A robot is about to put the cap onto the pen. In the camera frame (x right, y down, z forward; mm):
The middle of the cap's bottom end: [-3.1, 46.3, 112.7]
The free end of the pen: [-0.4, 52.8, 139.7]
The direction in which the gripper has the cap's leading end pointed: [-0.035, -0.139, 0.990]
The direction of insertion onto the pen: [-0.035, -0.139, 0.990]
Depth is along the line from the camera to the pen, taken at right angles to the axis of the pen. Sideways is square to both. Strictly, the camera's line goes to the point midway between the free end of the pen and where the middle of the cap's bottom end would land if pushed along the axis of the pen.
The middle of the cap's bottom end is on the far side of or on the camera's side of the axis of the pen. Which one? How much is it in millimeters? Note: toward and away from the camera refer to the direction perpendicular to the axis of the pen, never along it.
10 mm to the camera's side
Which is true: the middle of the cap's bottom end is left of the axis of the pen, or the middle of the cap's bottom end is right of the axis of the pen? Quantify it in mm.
3 mm left
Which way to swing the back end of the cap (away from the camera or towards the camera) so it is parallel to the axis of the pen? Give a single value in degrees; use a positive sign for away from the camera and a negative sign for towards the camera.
0
